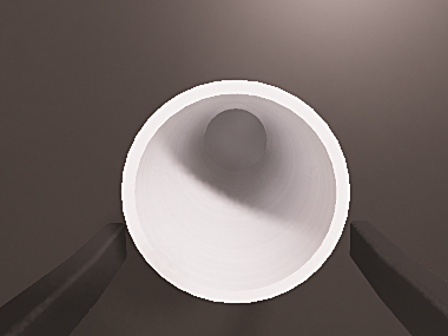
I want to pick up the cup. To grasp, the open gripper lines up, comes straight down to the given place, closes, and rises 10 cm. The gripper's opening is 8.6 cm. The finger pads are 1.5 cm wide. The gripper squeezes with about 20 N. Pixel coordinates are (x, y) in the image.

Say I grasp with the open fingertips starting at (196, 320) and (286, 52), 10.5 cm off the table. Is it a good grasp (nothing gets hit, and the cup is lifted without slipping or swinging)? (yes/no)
yes
